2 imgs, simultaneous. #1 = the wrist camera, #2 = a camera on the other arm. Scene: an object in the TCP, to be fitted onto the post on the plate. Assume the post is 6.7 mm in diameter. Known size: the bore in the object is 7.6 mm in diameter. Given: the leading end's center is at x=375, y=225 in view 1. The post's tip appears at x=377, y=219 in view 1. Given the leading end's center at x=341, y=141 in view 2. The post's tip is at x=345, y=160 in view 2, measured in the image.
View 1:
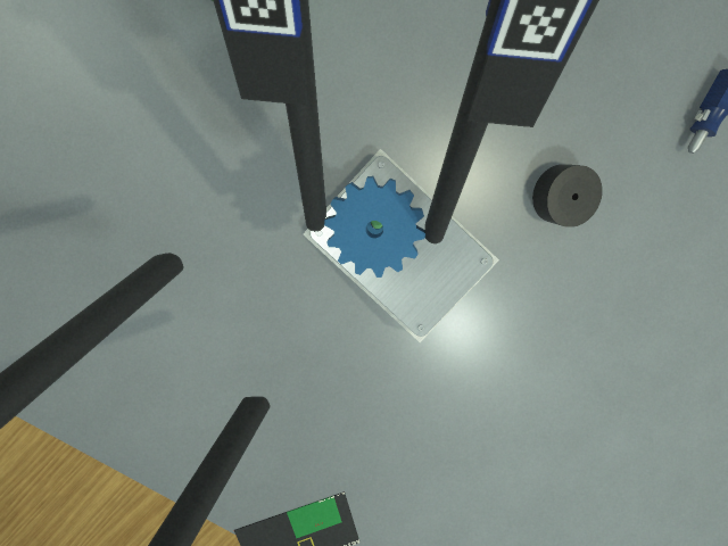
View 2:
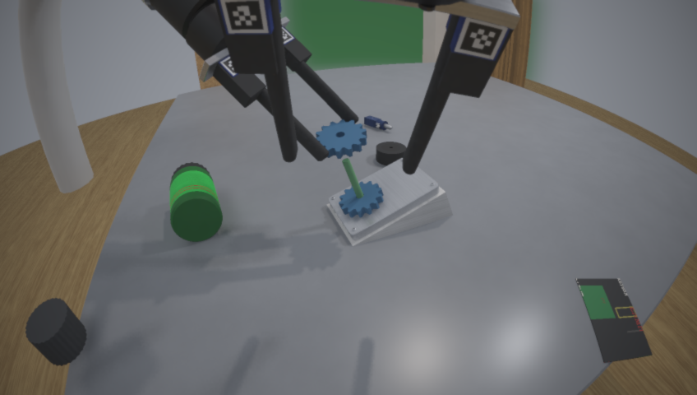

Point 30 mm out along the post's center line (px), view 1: x=377, y=215
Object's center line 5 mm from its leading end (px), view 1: x=374, y=228
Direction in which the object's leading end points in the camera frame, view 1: [0.07, -0.31, 0.95]
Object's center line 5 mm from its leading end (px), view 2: x=340, y=137
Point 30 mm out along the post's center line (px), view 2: x=333, y=131
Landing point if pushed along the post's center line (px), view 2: x=349, y=160
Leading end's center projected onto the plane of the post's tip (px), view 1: x=375, y=227

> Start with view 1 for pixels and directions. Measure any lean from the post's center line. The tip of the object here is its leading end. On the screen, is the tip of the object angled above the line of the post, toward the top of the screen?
Yes

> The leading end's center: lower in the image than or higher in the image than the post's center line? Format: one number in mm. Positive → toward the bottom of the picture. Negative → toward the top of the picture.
3.9

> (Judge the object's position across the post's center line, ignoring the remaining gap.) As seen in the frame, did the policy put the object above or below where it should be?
Below
